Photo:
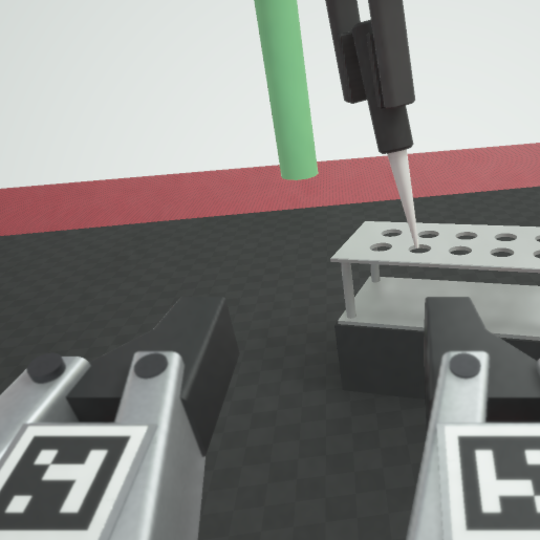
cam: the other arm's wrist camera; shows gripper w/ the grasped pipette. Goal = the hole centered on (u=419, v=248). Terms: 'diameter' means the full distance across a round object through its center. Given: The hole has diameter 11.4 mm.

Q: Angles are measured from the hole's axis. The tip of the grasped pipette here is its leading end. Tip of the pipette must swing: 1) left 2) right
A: 1
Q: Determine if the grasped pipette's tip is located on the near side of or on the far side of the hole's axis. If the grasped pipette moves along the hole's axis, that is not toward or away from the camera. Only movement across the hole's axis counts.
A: near side
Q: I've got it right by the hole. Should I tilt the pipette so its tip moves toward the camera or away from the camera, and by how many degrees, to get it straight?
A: Tip away from the camera, 8.2°
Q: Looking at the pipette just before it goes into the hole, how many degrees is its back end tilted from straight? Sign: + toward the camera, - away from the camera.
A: -8.2°
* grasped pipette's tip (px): (417, 247)
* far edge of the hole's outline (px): (419, 244)
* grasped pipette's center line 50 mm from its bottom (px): (387, 105)
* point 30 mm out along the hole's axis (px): (416, 189)
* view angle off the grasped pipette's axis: 76.3°
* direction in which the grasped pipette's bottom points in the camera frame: [0.21, 0.94, 0.28]
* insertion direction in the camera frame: [0.06, 0.91, 0.42]
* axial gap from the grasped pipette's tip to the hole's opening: 28.6 mm
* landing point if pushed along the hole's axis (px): (420, 317)
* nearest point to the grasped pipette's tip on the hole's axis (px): (417, 192)
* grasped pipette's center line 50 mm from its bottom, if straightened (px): (409, 103)
